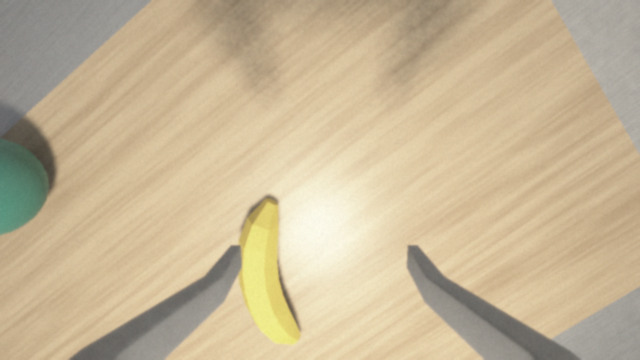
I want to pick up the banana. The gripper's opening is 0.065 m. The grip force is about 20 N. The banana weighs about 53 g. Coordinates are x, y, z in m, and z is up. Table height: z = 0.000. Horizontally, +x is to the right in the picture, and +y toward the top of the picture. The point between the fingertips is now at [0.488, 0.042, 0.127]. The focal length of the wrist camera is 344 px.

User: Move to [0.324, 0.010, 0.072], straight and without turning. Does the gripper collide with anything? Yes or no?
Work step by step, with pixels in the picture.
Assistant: Path of the gripper's tip: [324, 256] to [37, 265]
Height above the table: 0.127 m to 0.072 m
Nothing is in the way.
Answer: No

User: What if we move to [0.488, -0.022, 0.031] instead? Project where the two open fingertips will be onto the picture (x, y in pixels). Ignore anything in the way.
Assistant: [277, 283] and [369, 283]

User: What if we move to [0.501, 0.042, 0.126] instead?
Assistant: [273, 255] and [438, 256]
